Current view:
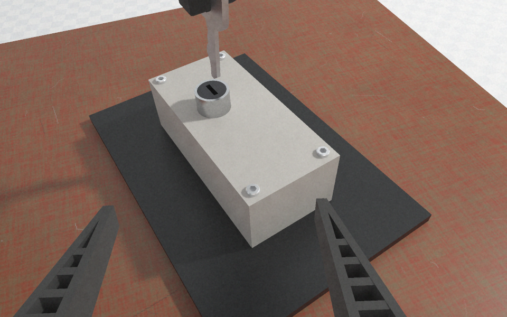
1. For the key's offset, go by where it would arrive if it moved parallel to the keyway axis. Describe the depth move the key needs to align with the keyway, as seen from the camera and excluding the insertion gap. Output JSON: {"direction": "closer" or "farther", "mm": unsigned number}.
{"direction": "closer", "mm": 1.3}

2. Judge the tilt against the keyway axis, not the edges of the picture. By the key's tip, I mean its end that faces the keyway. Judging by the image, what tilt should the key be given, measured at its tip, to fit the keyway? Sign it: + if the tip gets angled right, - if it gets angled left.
3°

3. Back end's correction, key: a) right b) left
b

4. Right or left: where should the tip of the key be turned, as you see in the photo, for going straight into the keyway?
right

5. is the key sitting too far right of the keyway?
yes

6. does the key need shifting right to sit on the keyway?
no

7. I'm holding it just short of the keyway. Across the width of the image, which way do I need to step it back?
To the left.

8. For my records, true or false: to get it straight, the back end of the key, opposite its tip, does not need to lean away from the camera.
False

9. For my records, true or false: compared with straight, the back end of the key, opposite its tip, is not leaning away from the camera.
True

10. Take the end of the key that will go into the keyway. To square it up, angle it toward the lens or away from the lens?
Toward the lens
